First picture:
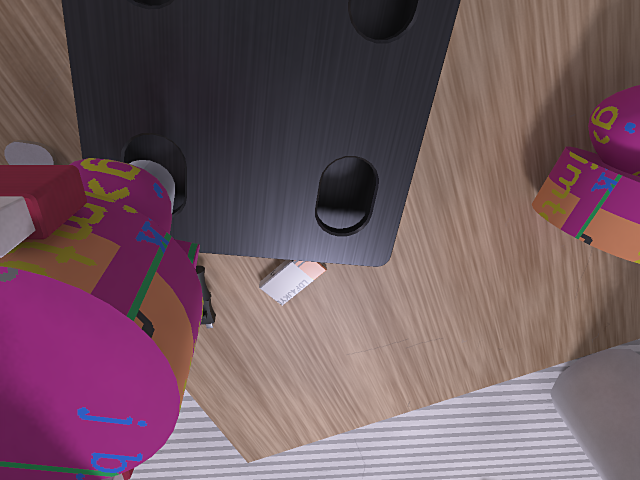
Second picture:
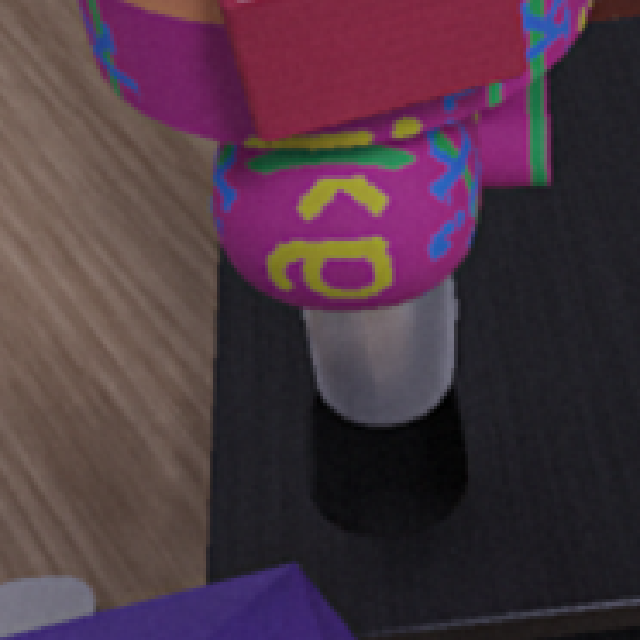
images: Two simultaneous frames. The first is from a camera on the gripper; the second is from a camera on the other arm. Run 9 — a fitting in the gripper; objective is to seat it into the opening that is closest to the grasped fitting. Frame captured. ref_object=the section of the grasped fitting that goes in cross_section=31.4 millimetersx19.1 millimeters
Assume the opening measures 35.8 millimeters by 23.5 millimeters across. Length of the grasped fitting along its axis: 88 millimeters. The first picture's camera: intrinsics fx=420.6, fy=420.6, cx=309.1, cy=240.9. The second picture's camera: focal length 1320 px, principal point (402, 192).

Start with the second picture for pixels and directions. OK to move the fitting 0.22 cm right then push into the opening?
Not yet. That move goes the wrong way. Roll the fitting 8° counterclockwise, as seen from its tail end. Move the fitting 0.22 cm left. Then slide it straight in.
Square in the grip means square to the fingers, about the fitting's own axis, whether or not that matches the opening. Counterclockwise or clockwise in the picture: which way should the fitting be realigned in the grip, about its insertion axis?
counterclockwise
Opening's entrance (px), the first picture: (154, 178)
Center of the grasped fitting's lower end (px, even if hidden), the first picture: (147, 199)
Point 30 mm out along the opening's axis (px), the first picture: (132, 211)
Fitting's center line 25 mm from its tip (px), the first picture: (125, 231)
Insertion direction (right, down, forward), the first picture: [-0.07, -0.50, 0.86]
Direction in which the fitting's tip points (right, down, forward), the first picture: [-0.07, -0.50, 0.86]
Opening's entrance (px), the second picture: (387, 435)
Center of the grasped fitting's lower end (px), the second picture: (388, 345)
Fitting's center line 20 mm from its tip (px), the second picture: (374, 241)
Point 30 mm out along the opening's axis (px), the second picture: (366, 295)
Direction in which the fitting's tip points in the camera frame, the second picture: [0.09, 0.77, 0.64]
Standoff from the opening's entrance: 1.95 cm
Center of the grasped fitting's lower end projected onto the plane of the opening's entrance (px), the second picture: (401, 433)
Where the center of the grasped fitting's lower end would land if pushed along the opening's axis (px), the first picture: (160, 179)
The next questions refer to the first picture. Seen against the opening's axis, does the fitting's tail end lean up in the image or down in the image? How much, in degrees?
0°
